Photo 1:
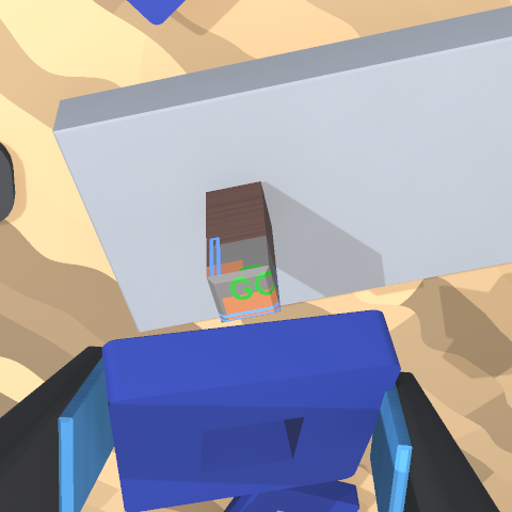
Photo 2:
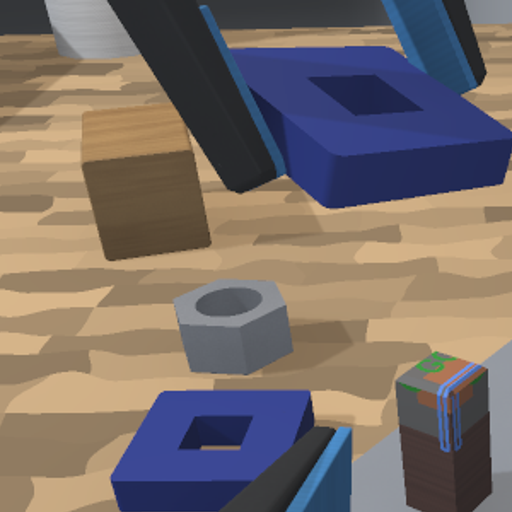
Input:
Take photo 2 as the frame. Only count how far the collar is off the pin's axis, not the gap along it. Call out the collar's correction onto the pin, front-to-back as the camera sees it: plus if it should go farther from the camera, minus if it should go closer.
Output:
-12.5 mm
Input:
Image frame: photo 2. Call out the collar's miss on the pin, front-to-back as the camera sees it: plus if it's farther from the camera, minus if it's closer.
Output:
+12.5 mm
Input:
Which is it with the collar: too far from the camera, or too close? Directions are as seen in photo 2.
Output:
Too far from the camera, 12.5 mm.
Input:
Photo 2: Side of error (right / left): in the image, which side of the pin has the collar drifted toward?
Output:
Left
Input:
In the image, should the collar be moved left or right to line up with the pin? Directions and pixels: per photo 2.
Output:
Right
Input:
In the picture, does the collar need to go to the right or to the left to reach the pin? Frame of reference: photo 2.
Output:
It needs to go to the right.
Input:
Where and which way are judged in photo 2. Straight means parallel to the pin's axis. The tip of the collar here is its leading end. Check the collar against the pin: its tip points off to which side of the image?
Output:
Left
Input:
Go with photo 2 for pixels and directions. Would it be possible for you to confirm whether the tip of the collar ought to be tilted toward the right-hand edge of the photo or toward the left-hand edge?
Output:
It ought to be tilted toward the right-hand edge.
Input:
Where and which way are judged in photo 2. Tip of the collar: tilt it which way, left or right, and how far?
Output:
15.2° to the right
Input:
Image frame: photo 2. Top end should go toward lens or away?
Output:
away
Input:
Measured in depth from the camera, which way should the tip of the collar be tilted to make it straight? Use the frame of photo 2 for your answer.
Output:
Toward the camera
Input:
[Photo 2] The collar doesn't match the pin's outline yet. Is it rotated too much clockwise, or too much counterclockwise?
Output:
It's rotated too much clockwise.
